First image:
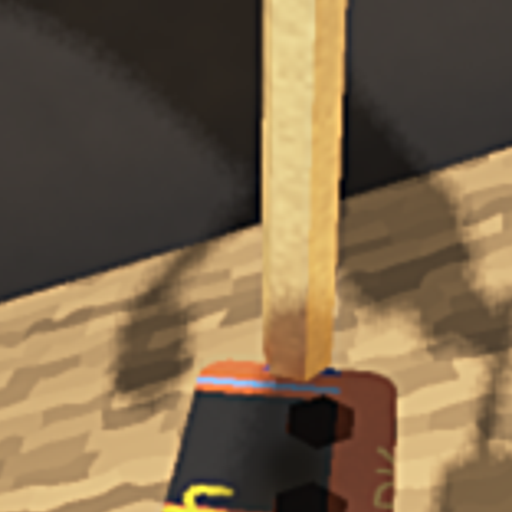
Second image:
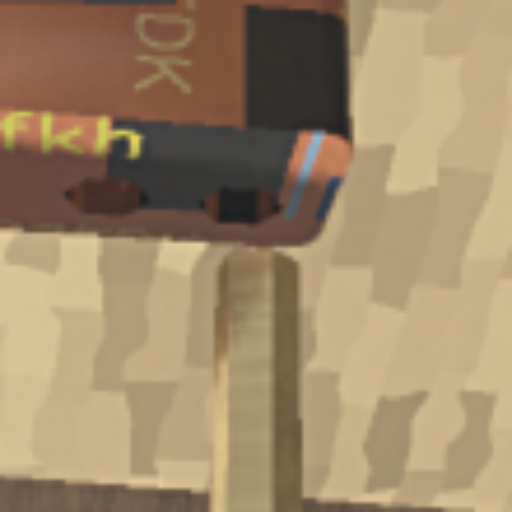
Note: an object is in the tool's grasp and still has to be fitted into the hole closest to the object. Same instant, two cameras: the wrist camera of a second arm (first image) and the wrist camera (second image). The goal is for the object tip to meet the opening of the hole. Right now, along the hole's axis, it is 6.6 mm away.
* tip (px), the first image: [296, 360]
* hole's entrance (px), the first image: [320, 421]
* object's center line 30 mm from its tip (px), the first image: [302, 92]
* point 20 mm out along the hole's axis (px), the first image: [326, 257]
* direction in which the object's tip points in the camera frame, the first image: [-0.02, 0.90, 0.43]
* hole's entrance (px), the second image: [240, 206]
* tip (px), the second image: [257, 261]
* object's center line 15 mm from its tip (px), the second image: [257, 430]
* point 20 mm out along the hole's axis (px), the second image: [239, 422]
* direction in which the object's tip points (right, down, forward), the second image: [-0.01, -0.88, 0.48]
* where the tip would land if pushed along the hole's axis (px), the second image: [257, 193]
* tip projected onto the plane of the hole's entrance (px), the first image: [295, 411]
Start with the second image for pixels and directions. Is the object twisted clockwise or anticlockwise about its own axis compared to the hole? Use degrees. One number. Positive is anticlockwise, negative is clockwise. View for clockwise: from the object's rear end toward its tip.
19
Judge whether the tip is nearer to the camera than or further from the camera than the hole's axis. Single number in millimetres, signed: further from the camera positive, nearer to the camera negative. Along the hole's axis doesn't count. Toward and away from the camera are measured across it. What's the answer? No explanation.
-2.5
